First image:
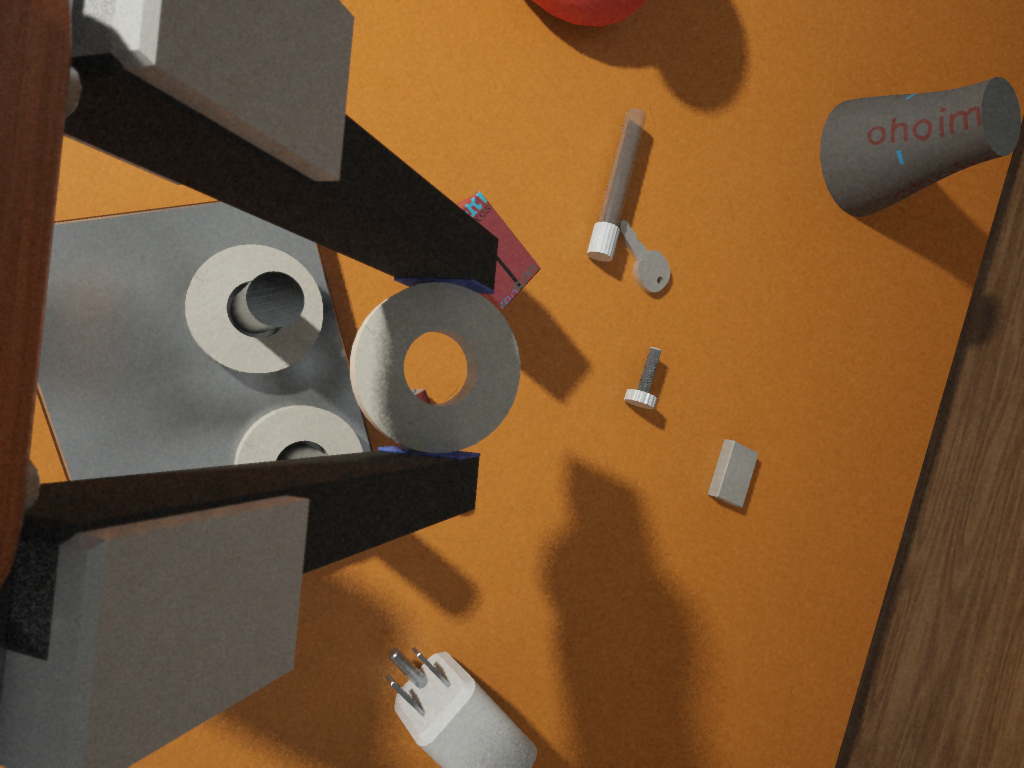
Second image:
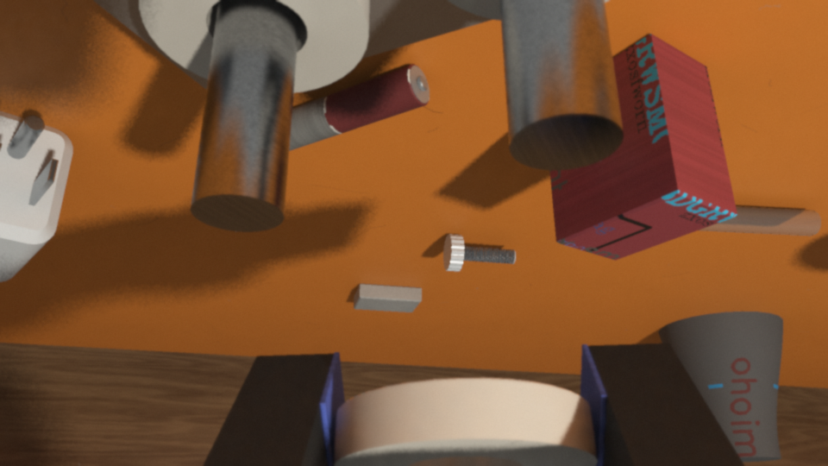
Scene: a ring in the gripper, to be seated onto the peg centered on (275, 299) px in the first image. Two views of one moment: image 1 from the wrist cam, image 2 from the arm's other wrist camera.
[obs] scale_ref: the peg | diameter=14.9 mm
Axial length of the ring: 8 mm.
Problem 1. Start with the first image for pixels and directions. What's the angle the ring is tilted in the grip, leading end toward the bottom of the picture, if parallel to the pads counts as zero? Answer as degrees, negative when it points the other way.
0
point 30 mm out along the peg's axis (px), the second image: (588, 369)
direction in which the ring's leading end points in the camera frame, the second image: [-0.01, -0.87, 0.49]

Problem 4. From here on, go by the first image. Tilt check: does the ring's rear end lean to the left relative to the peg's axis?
yes

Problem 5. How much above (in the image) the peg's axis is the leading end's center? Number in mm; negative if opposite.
-18

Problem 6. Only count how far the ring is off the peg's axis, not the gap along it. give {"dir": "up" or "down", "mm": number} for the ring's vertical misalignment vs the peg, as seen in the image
{"dir": "down", "mm": 18}
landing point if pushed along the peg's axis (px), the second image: (456, 243)

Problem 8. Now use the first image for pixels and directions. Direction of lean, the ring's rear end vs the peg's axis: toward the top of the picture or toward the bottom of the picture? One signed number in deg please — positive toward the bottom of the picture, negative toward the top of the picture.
-1
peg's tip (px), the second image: (565, 143)
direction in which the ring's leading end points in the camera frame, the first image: [-0.37, -0.01, 0.93]
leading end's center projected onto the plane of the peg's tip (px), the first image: (394, 367)
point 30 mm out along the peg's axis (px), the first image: (296, 287)
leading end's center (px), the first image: (432, 368)

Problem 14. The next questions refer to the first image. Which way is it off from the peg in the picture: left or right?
Right

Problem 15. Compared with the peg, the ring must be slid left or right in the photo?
Left
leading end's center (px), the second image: (462, 415)
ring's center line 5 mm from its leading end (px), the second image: (463, 446)
